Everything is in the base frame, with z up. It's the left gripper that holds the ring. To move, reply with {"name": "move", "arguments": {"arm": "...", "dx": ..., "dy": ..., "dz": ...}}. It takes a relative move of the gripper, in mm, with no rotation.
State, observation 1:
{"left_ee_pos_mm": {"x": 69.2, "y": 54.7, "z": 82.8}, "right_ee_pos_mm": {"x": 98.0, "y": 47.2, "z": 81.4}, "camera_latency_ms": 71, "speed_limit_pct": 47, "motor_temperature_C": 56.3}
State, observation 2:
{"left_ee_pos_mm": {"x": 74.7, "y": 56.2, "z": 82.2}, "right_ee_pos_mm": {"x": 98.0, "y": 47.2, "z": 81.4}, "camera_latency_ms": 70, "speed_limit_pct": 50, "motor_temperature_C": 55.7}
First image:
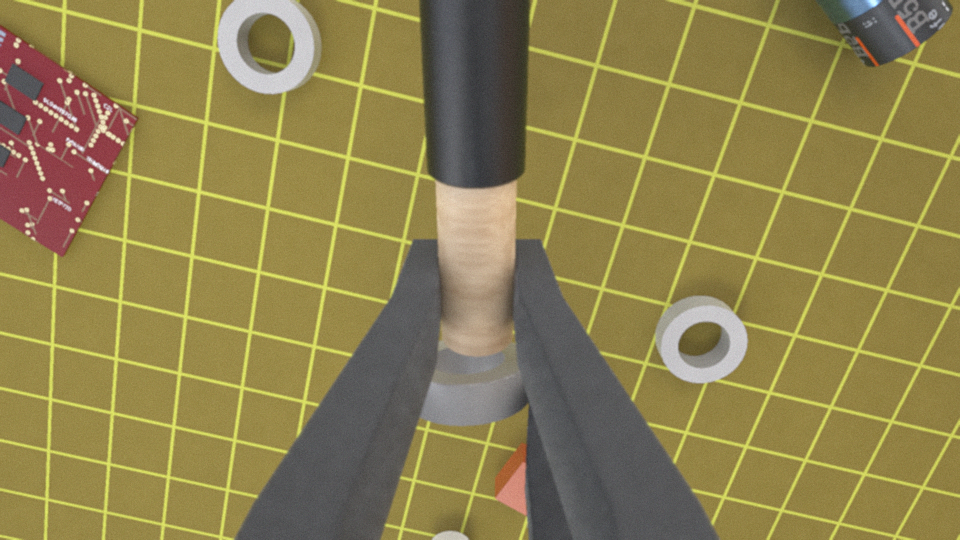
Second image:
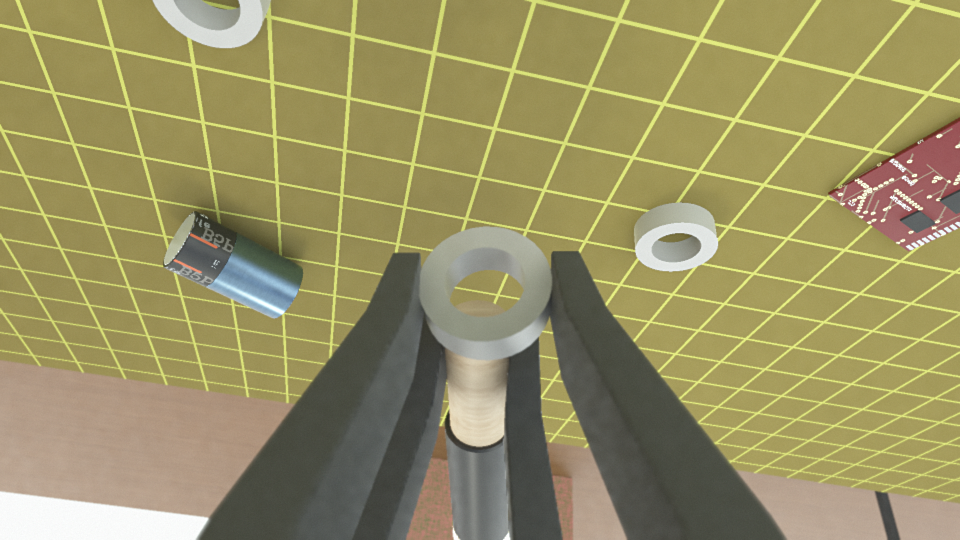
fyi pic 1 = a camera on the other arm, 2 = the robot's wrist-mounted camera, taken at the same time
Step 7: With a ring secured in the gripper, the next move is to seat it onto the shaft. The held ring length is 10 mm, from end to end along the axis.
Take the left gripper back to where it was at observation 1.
{"name": "move", "arguments": {"arm": "left", "dx": -5.5, "dy": -1.5, "dz": 0.6}}

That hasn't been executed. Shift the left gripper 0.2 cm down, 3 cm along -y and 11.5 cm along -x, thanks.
{"name": "move", "arguments": {"arm": "left", "dx": -115.0, "dy": -30.0, "dz": -2.0}}

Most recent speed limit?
50%
